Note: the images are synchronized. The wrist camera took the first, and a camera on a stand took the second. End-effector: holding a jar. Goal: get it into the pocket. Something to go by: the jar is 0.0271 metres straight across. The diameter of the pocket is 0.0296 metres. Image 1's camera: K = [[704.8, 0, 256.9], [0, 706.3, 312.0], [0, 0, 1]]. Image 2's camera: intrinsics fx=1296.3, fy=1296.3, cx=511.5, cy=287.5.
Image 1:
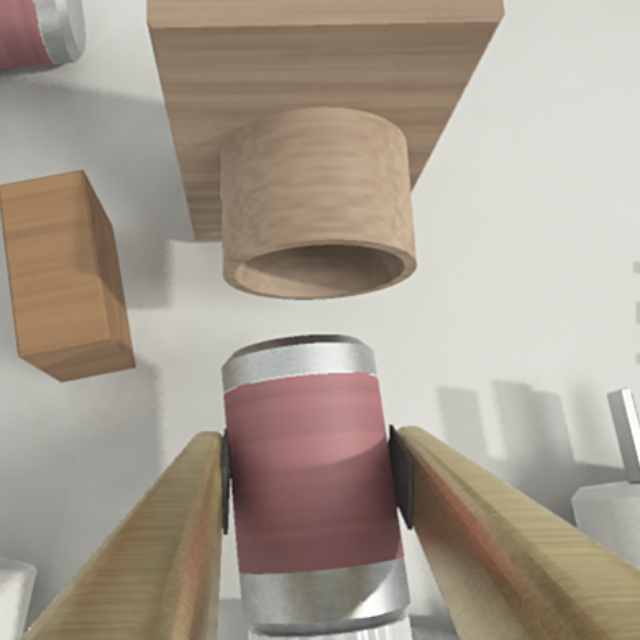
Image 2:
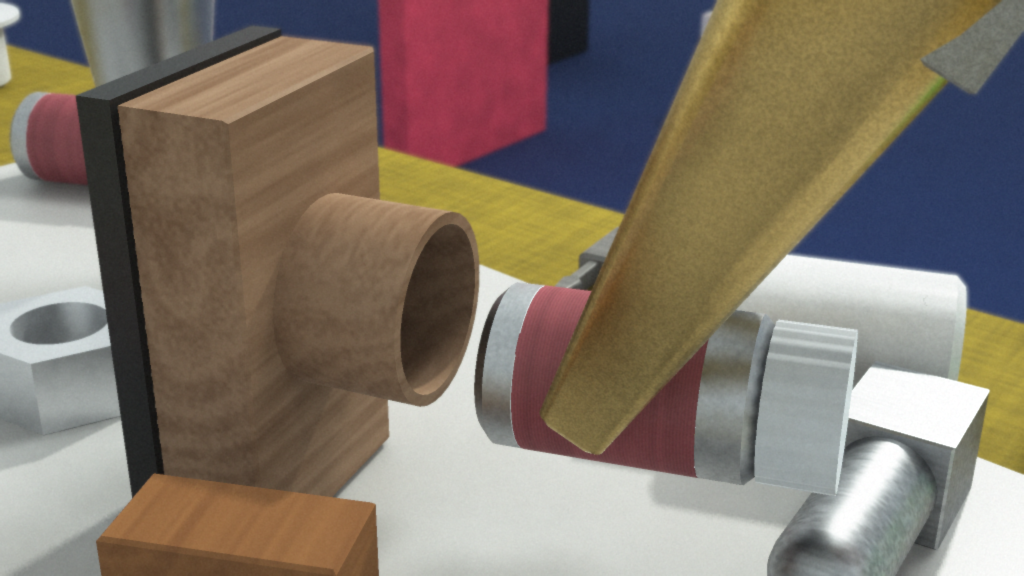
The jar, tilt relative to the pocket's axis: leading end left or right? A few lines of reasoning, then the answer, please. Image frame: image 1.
Leading end at (296, 350)
30 mm back along its center line: (316, 526)
If it were straight, that would be at (303, 527)
The difference has a component of 13.5 px right
At about 6.02 px/mm, that's 13.5 / 6.02 = 2.2 mm
Its rear end leans asin(2.2 / 30) = 4° that way, so its leading end points left
=> left
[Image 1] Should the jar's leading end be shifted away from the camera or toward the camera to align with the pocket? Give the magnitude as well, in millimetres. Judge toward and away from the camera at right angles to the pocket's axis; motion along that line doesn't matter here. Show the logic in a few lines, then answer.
Image 1: leading end at (296, 350), pocket at (319, 273)
Image 2: leading end at (497, 361), pocket at (439, 309)
Let g be the gap along the axis, d the offset away from image 1's camera, and s the offset to the right in image 1
s ≈ -4.6 mm
In image 1 it looks 13.4 mm out along the axis: 0.95 g + 0.3 d + 0.01 s = 13.4
In image 2 it looks 6.6 mm across the axis (down is positive): 0.84 d - 0.55 s = 6.6
Solving: g = 12.6 mm, d = 4.8 mm
=> toward, 4.8 mm
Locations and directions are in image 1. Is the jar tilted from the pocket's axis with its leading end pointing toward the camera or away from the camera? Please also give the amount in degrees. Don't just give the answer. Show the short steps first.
If it were straight, the jar would be seen about 79° from end-on
It's seen about 78° from end-on
Its rear end leans 79 - 78 = 1° toward the camera, so its leading end points away from the camera
=> away, 1°
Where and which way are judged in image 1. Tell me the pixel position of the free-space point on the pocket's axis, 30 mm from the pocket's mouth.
(327, 448)
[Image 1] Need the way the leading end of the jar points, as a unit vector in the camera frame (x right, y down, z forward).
[-0.10, -0.96, 0.27]
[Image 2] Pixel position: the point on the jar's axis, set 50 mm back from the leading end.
(802, 406)
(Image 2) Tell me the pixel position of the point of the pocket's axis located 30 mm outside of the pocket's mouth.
(606, 341)
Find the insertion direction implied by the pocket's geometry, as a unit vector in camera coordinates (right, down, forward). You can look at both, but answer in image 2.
[-0.92, -0.17, 0.34]
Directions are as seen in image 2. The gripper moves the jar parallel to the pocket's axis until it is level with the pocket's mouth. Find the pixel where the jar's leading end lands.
(429, 347)
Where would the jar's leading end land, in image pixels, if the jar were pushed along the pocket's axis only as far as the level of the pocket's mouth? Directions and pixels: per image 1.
(293, 283)
